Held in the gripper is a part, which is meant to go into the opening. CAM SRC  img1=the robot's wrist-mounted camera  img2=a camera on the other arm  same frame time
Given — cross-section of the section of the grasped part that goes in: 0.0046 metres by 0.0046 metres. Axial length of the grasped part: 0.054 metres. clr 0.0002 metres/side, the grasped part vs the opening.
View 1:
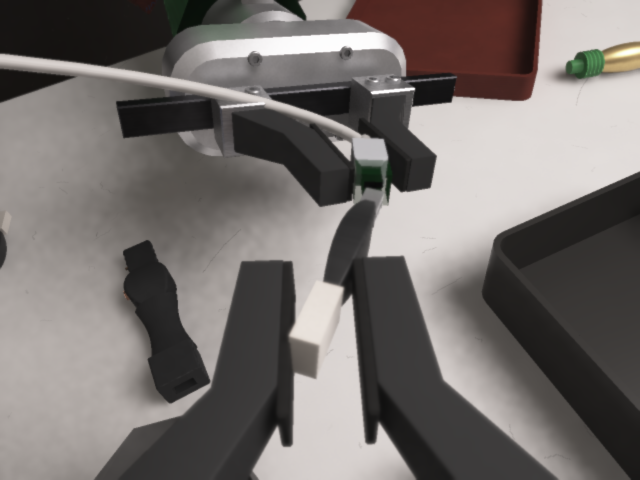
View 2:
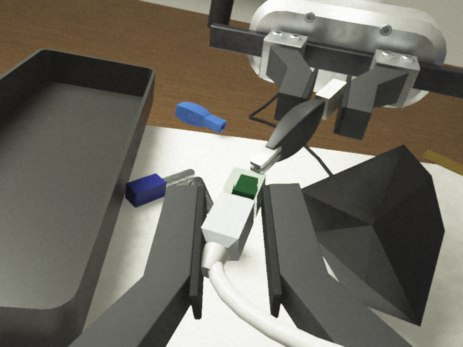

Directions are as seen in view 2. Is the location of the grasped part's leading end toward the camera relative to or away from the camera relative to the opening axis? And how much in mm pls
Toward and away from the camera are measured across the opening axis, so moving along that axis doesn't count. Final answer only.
toward, 1.2 mm

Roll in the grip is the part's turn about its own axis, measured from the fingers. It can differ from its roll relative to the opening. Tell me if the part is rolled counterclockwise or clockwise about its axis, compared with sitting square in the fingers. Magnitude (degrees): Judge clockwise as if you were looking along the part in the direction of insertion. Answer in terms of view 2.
clockwise, 6°

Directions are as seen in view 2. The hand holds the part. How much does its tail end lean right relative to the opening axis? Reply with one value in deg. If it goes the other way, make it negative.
+17

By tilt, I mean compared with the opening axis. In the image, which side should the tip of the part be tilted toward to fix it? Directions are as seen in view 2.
Right
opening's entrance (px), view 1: [372, 190]
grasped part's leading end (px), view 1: [374, 195]
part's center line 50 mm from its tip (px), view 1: [310, 340]
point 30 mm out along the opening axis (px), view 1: [385, 262]
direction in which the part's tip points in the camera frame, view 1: [0.31, -0.56, 0.77]
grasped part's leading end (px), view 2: [255, 167]
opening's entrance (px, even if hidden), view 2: [249, 182]
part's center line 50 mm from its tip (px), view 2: [333, 95]
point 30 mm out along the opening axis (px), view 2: [277, 122]
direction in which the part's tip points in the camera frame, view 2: [-0.62, 0.54, -0.57]
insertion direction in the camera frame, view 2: [-0.35, 0.65, -0.67]
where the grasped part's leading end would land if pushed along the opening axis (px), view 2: [249, 179]
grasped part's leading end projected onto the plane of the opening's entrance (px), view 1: [373, 186]
